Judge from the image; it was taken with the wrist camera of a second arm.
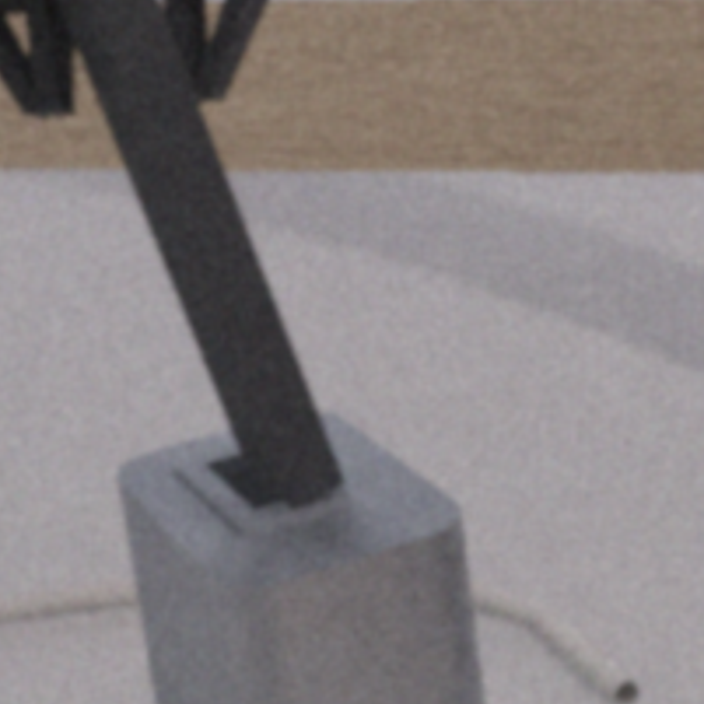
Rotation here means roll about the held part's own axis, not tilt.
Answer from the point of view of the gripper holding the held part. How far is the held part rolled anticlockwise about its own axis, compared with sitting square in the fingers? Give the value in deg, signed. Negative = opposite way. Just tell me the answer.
30
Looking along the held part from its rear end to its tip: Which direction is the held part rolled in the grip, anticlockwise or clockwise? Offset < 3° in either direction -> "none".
Anticlockwise
